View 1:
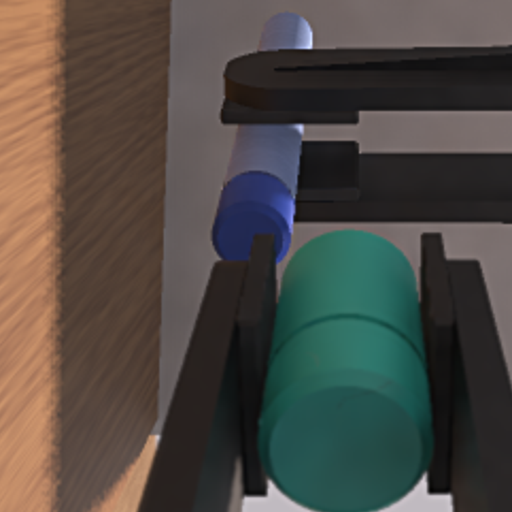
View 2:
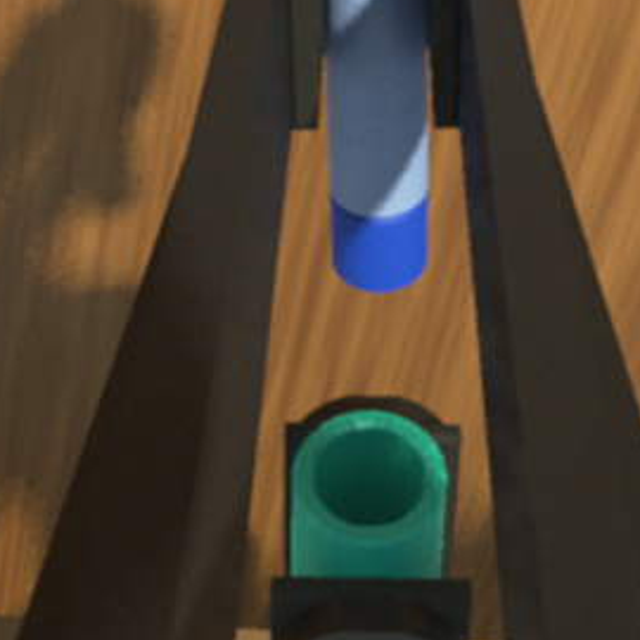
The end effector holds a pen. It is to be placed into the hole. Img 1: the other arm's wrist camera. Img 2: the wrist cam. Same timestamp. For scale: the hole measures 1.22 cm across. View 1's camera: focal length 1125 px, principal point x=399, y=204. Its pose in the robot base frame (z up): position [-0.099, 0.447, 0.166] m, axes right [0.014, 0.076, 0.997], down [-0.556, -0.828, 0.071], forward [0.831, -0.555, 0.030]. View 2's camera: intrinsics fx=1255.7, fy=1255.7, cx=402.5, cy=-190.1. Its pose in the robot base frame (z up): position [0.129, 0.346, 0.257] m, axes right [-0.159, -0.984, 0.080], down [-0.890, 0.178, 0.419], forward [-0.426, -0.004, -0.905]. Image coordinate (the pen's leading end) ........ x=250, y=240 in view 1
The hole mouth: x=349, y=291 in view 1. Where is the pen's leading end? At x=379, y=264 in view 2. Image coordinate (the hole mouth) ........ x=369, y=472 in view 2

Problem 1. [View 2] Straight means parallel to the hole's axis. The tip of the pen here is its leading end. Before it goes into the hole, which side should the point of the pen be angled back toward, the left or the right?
It should be angled back toward the left.
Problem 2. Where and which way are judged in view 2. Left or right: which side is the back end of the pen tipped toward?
Left
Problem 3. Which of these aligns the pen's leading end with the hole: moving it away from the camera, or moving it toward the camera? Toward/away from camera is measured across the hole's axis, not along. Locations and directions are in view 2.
Toward
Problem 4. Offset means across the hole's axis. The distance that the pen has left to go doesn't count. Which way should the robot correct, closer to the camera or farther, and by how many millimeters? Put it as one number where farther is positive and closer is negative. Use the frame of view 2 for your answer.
-13 mm
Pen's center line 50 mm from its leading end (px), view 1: x=273, y=111
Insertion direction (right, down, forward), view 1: [0.03, 0.38, -0.92]
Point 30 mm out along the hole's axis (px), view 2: x=378, y=252
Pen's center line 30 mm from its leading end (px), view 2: x=376, y=35
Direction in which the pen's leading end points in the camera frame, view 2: [0.00, 0.92, 0.38]
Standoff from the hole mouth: 16 mm
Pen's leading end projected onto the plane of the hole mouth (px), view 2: x=375, y=372
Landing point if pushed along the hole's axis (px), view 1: x=238, y=295
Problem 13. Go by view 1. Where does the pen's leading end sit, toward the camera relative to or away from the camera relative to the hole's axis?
Away
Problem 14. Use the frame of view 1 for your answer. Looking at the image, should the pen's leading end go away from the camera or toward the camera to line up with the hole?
Toward
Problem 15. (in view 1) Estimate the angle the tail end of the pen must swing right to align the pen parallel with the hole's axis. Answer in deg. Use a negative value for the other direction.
1
